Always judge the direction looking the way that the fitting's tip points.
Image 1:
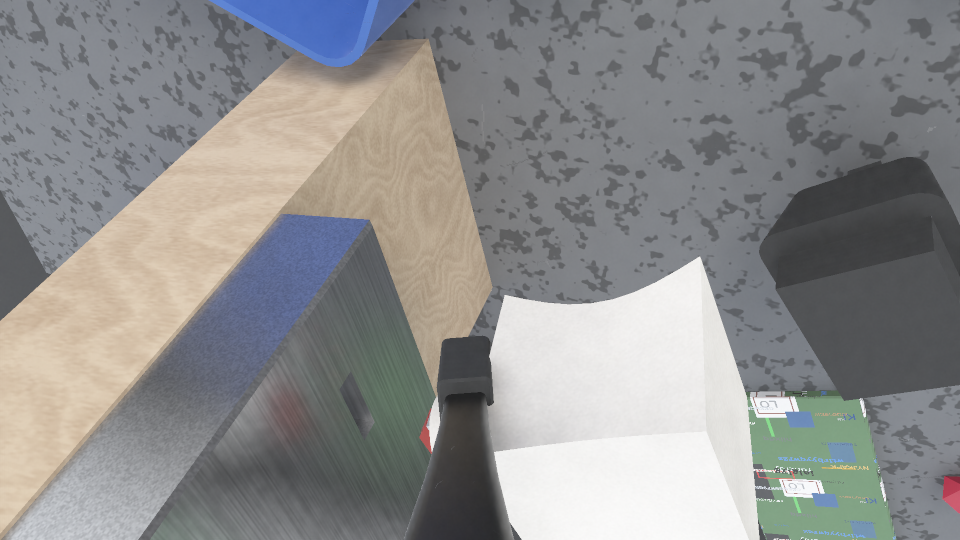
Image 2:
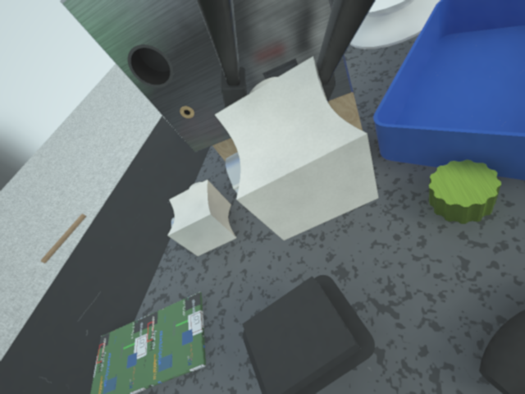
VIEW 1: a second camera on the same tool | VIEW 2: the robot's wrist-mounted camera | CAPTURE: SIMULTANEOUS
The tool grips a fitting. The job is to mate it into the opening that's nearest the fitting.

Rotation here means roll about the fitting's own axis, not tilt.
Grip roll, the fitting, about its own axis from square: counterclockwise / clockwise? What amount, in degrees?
counterclockwise, 25°
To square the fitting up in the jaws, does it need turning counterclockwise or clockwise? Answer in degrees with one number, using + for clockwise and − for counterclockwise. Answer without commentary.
25
